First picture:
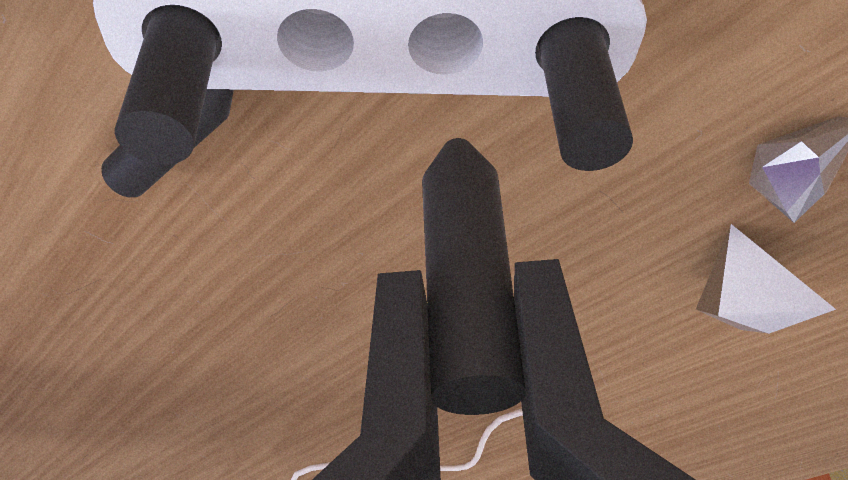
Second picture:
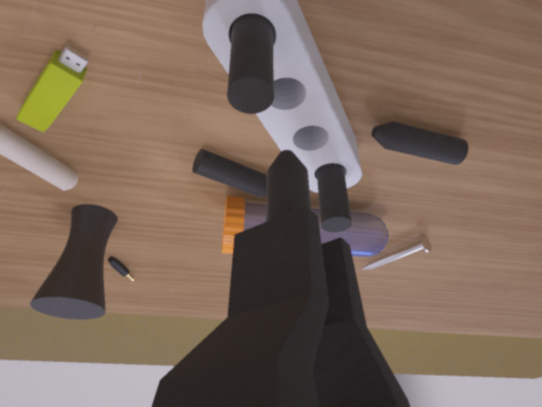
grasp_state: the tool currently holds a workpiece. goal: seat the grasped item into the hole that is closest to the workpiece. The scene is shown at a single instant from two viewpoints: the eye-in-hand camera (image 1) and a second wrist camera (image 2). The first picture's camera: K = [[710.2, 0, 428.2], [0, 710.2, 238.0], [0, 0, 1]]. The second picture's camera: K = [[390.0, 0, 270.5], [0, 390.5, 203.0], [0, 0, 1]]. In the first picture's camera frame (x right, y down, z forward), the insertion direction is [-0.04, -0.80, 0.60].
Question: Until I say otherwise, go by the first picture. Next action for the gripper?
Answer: It's lined up and straight, so push it straight in.
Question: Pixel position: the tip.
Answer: (457, 147)
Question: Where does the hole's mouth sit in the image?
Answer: (445, 45)
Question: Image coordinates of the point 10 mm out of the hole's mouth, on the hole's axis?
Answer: (448, 80)
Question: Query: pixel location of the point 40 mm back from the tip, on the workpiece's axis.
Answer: (476, 368)
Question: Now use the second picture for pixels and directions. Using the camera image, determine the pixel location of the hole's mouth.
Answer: (285, 94)
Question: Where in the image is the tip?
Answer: (286, 154)
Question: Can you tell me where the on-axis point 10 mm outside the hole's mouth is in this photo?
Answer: (286, 115)
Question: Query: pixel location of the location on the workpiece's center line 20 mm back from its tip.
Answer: (288, 210)
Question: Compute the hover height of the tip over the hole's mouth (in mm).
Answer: 27.1 mm
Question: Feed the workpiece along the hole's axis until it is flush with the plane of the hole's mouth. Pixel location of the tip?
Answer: (284, 93)
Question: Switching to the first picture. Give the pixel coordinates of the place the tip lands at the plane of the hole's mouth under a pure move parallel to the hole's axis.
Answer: (448, 43)
